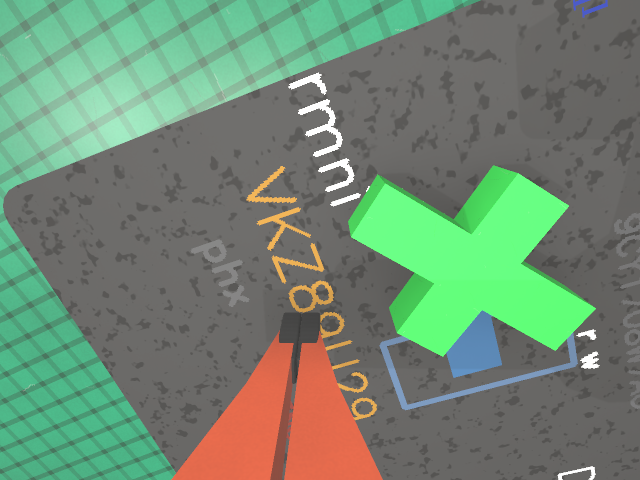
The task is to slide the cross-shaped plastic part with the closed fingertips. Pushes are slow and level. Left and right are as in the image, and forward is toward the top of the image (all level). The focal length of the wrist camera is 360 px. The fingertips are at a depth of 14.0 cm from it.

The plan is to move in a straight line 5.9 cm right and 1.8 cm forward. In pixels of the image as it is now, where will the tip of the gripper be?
[460, 283]

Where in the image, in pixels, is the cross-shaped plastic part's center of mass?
[467, 263]

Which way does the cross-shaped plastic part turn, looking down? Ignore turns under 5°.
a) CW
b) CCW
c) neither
b

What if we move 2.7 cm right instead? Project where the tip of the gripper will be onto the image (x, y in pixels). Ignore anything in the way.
[373, 324]
